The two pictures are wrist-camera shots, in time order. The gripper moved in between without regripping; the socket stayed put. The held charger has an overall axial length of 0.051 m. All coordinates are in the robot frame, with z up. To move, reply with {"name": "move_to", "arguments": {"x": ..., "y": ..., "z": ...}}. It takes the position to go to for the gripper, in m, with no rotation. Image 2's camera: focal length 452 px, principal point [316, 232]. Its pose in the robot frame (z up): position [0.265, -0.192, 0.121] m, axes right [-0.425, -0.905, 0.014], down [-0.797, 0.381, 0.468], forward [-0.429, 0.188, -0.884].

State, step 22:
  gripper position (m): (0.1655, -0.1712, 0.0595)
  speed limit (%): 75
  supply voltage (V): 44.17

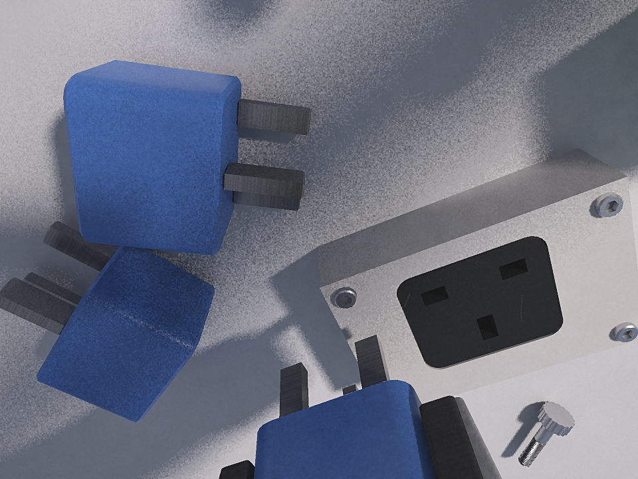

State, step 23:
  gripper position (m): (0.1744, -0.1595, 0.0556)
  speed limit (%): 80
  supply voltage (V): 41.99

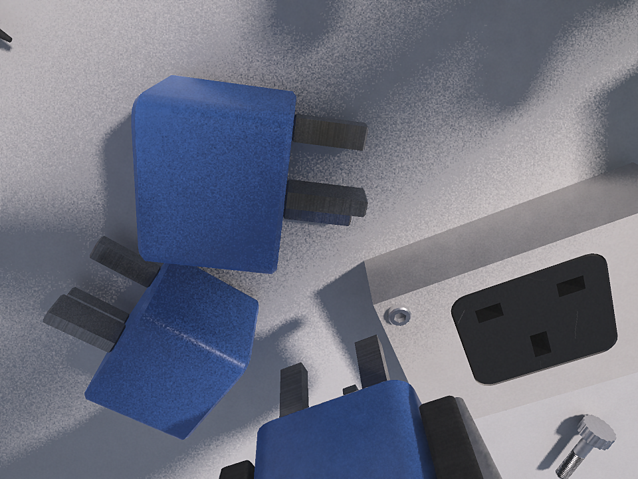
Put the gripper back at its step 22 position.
{"name": "move_to", "arguments": {"x": 0.1655, "y": -0.1712, "z": 0.0595}}
